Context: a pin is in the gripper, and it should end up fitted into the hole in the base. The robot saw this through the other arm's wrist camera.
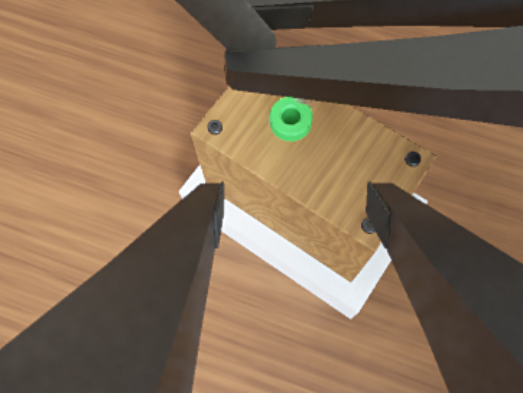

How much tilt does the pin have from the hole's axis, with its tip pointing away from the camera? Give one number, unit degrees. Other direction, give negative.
8

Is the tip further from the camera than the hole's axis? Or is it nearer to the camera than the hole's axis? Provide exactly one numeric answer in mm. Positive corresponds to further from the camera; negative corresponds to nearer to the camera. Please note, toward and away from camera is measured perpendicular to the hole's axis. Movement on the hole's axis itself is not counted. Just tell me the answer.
1.5

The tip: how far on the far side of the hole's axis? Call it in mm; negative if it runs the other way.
1.5
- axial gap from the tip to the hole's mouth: 4.5 mm
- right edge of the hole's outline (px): (300, 116)
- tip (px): (312, 105)
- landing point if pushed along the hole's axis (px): (311, 112)
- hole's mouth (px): (291, 115)
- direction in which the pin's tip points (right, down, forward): [0.44, 0.24, 0.86]
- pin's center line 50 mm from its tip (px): (228, 17)

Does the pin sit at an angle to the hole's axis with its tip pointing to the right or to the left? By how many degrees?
right, 25 deg

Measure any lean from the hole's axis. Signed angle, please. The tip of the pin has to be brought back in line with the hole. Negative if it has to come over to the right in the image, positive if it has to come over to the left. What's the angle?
25°
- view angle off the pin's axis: 32 deg
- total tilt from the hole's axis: 26 deg
